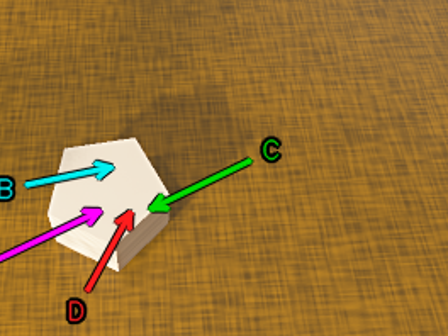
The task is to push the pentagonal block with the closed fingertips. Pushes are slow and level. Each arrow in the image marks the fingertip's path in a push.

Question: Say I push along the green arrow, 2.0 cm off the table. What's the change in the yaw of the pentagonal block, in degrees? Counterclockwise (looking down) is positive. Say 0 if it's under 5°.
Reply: -14

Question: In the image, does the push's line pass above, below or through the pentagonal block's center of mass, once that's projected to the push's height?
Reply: Below it

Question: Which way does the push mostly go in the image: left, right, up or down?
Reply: left

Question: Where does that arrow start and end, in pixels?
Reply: From (249, 161) to (151, 208)
